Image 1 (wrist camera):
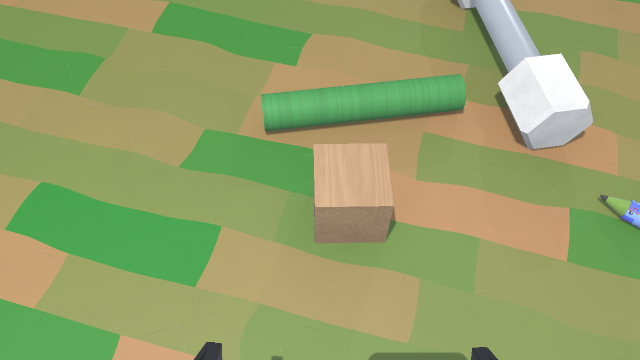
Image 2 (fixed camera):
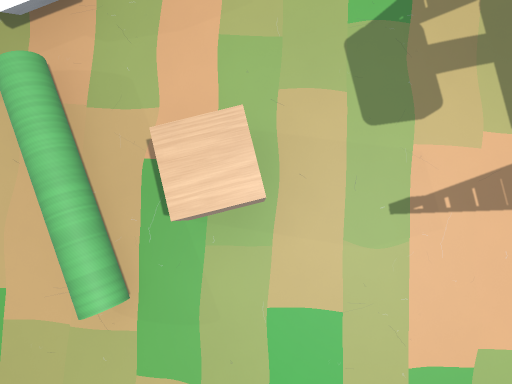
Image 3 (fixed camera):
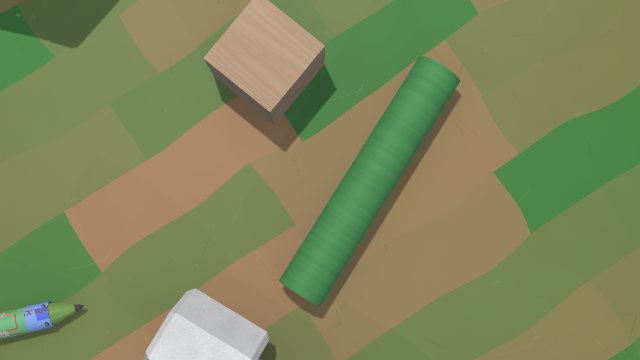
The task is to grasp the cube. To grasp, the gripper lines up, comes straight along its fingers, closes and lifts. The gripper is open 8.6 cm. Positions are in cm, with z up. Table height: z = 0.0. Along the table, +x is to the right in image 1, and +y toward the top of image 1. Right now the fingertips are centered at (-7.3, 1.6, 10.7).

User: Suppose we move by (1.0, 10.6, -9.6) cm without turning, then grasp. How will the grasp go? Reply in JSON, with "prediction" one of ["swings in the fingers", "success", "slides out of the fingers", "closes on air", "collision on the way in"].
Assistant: {"prediction": "success"}
